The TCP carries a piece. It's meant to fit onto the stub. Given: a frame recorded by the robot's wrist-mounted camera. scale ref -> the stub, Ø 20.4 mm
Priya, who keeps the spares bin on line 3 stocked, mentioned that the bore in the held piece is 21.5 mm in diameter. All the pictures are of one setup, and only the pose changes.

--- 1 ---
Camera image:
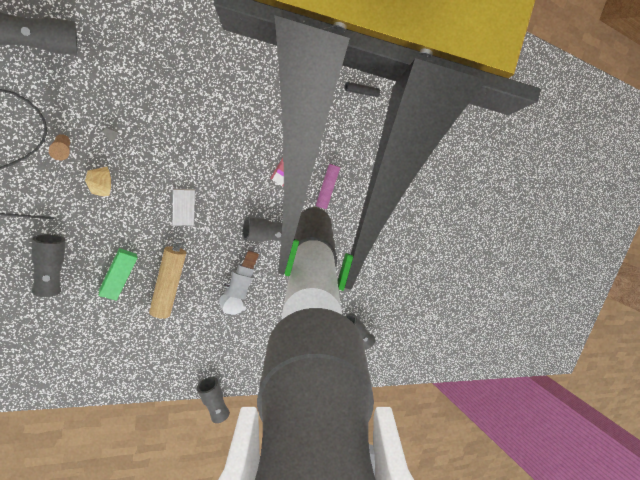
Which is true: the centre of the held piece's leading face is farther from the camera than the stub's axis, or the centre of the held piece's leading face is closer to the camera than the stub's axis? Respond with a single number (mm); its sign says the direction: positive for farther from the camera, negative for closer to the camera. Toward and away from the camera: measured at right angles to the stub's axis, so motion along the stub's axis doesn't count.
-2

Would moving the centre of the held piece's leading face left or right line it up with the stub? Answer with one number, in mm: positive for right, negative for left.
-1

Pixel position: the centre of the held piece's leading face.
(315, 350)

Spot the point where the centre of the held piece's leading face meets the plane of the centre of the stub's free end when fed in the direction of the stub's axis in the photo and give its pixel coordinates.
(315, 312)

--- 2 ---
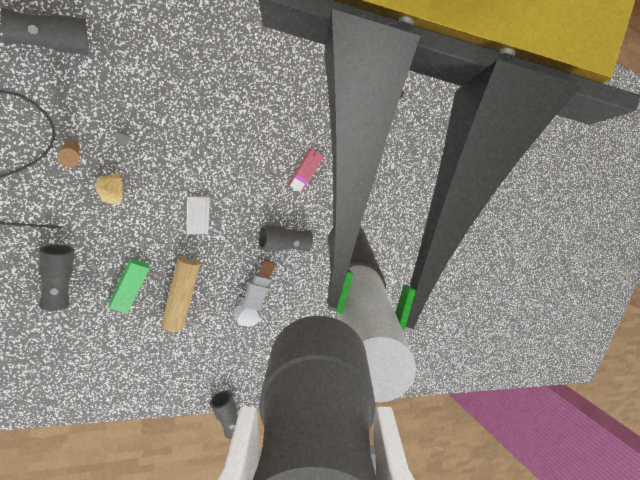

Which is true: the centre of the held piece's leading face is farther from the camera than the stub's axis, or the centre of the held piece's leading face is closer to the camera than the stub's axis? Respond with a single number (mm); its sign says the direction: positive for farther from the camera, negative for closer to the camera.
-6

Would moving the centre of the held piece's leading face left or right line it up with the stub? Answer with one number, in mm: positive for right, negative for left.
17

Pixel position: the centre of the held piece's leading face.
(318, 360)

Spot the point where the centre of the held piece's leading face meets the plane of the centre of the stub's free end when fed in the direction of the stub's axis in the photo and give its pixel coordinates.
(318, 359)

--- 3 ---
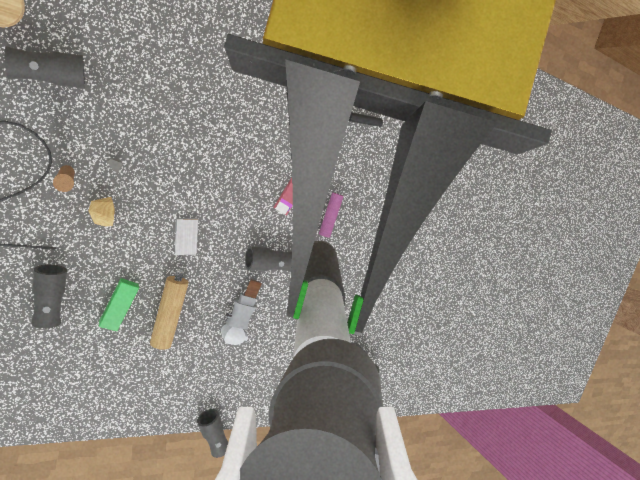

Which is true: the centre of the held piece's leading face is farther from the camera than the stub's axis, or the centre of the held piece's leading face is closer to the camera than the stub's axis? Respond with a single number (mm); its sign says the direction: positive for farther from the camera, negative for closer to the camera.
-4

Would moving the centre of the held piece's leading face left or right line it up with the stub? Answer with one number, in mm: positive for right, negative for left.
-2

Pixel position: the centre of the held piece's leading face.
(332, 386)

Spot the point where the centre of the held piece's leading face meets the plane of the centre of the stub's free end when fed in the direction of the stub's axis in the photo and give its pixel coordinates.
(330, 354)

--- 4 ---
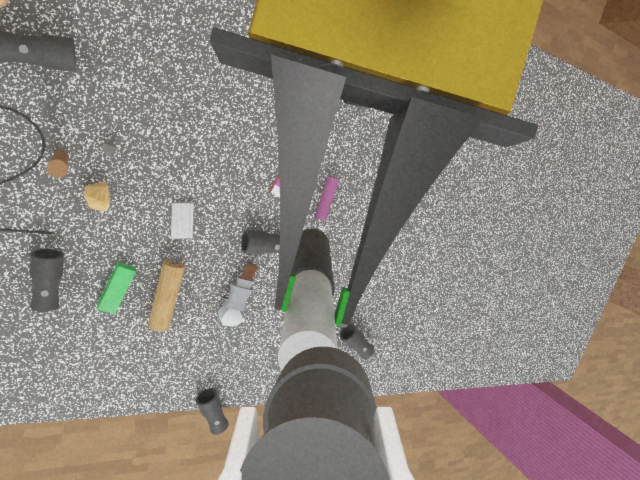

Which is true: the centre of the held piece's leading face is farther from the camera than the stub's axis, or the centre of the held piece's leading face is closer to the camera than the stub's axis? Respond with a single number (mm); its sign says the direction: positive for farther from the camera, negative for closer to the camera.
-3

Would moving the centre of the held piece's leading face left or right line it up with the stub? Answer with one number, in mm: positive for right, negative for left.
-5

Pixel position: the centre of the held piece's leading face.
(323, 394)

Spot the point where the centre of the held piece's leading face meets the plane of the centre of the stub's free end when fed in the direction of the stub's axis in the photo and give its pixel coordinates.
(322, 351)

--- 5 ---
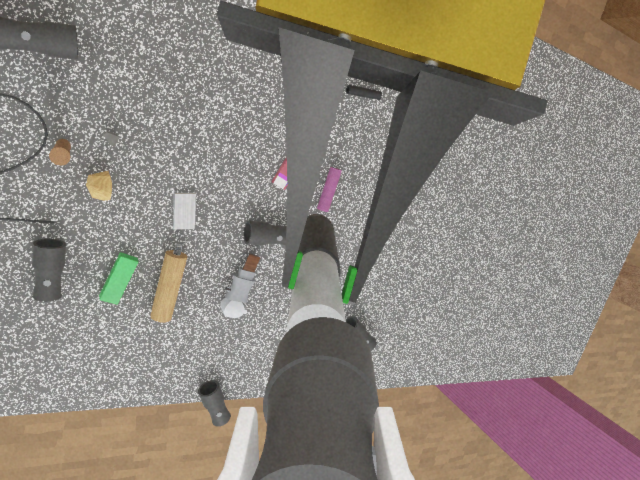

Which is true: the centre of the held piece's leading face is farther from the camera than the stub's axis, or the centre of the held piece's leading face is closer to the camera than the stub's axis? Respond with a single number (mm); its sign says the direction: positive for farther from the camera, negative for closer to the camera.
-3

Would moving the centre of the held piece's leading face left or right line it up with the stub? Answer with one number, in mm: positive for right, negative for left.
-2

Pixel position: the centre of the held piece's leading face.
(323, 361)

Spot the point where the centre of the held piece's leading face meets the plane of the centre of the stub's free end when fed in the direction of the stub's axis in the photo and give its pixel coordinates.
(322, 324)

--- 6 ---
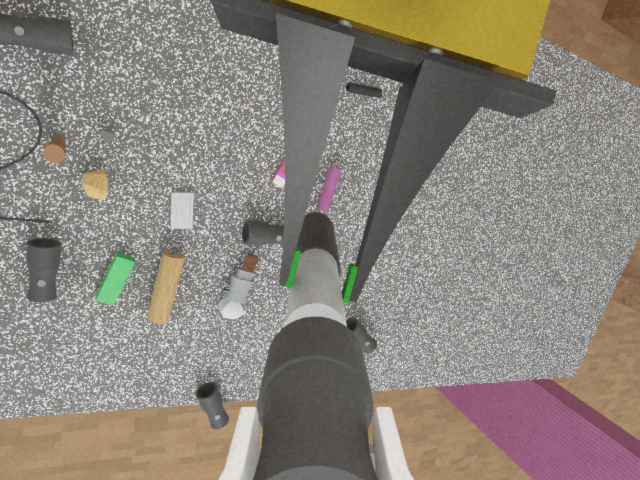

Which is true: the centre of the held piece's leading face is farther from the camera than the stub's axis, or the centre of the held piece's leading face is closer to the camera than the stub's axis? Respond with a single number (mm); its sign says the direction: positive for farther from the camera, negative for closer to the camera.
0

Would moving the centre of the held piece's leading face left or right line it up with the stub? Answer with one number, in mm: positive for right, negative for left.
0

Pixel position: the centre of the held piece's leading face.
(315, 360)

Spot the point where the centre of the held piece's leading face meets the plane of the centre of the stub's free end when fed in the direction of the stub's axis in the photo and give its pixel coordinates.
(315, 333)

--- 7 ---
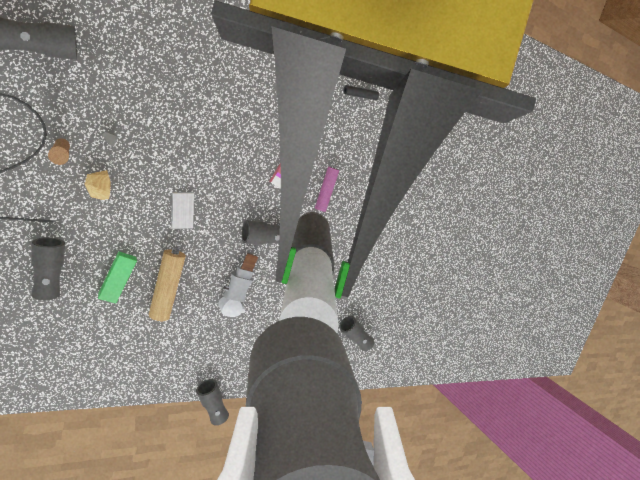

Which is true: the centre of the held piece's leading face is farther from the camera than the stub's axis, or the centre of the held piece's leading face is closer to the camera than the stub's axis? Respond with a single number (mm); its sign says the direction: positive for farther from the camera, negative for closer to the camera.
-2

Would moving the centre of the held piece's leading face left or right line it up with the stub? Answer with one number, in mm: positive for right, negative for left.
3

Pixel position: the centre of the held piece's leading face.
(298, 361)

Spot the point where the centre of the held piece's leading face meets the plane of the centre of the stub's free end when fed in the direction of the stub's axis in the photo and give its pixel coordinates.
(301, 320)
